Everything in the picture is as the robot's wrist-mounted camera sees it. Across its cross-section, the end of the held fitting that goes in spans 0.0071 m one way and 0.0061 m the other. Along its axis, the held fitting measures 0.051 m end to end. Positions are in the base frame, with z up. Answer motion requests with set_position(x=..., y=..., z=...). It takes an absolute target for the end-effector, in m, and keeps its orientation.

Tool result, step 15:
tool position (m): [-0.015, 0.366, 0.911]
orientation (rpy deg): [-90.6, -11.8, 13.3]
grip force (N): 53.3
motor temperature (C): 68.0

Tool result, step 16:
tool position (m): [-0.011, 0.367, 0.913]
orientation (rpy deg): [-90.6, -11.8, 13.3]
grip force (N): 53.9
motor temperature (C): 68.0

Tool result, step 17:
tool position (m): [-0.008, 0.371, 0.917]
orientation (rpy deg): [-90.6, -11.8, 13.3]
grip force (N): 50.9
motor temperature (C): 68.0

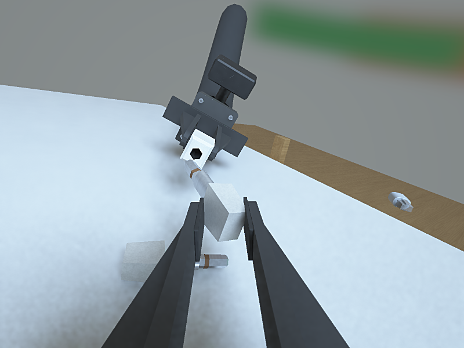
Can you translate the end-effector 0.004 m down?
set_position(x=-0.008, y=0.371, z=0.913)
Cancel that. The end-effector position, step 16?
[-0.011, 0.367, 0.913]
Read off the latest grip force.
50.9 N
